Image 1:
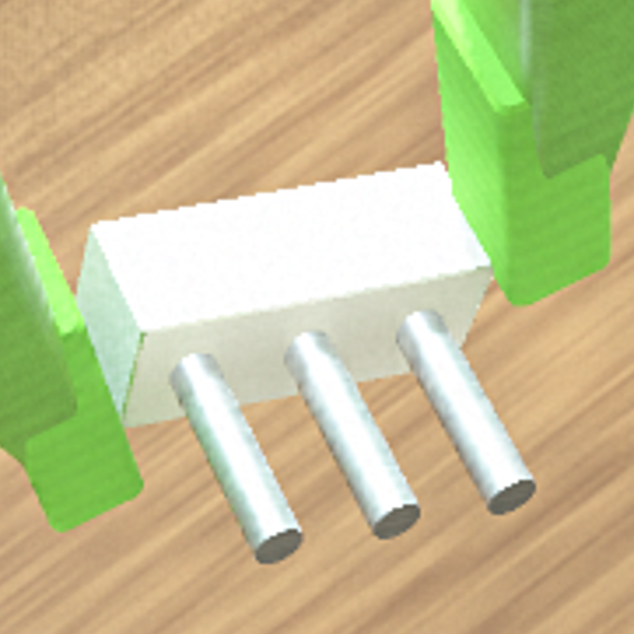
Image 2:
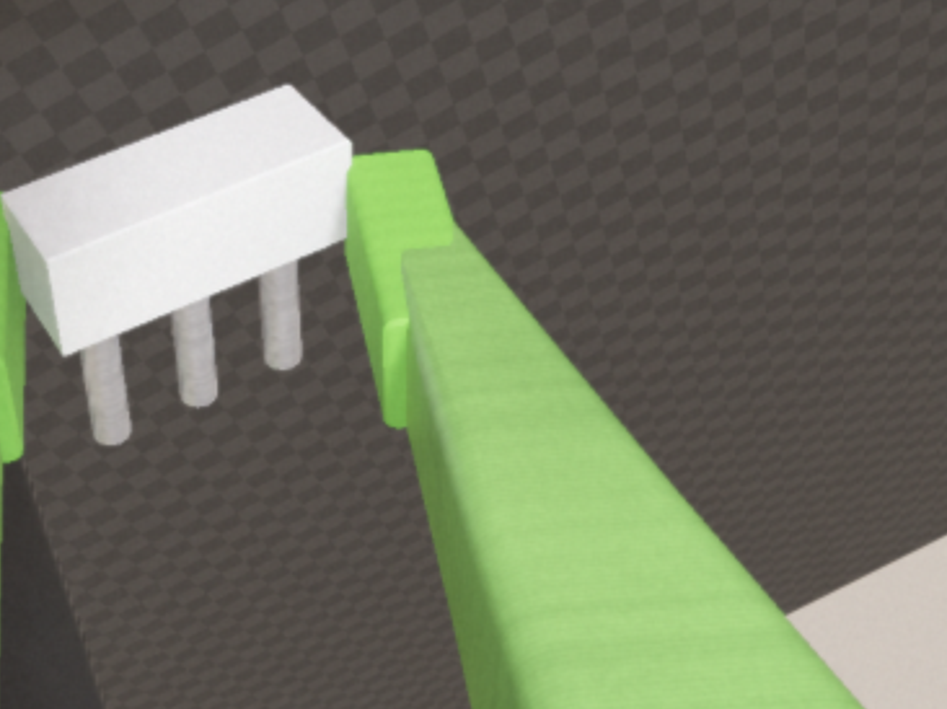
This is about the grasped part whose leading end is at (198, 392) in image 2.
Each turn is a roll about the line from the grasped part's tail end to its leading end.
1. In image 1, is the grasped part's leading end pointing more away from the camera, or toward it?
toward
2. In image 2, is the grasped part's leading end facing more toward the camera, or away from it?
away
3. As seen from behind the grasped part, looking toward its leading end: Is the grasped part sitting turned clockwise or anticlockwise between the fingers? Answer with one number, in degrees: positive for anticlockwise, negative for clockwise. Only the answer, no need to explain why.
24
